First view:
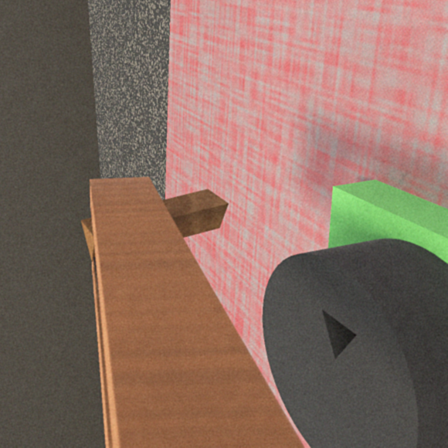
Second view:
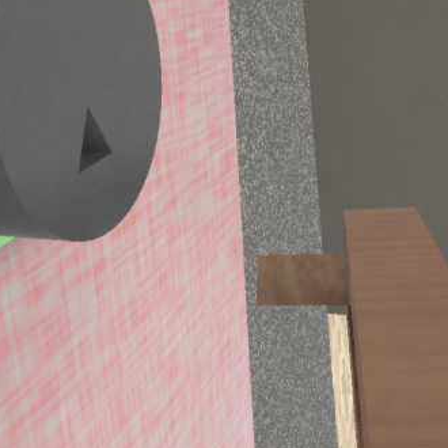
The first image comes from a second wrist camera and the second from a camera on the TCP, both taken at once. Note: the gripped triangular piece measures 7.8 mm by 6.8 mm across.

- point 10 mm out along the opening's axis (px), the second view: [157, 146]
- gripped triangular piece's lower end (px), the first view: [218, 206]
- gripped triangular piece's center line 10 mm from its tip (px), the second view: [322, 280]
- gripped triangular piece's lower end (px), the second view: [261, 281]
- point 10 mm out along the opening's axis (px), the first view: [292, 344]

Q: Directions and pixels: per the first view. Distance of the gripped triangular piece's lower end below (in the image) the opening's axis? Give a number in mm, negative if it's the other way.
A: -27

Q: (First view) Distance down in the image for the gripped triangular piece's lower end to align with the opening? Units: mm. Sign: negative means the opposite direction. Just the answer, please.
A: 27
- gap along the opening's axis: 20 mm

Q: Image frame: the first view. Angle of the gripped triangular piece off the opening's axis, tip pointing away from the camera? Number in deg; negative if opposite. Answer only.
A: -4

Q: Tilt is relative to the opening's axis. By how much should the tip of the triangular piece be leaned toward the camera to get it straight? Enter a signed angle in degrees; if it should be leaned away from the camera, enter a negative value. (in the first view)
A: -4°

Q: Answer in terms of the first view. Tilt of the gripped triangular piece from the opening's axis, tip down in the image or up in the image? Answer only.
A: up

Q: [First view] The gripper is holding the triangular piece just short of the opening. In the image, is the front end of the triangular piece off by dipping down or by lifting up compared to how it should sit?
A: up
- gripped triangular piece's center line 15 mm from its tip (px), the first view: [145, 225]
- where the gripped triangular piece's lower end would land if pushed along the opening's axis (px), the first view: [310, 192]
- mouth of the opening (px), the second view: [93, 144]
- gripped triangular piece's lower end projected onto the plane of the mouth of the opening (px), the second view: [147, 272]
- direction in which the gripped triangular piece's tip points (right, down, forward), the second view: [-0.96, 0.06, 0.29]

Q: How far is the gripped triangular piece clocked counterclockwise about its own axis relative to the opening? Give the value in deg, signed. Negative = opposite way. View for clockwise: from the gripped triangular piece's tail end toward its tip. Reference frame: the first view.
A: -1
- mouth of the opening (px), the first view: [337, 334]
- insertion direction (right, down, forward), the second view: [-0.96, -0.04, 0.26]

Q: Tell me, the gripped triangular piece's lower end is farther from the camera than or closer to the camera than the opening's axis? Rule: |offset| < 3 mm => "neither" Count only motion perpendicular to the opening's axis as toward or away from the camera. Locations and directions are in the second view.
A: farther

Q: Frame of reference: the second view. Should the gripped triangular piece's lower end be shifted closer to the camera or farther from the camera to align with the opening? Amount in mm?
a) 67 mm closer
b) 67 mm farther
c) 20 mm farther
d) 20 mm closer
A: d

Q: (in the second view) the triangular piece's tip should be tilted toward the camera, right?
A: yes
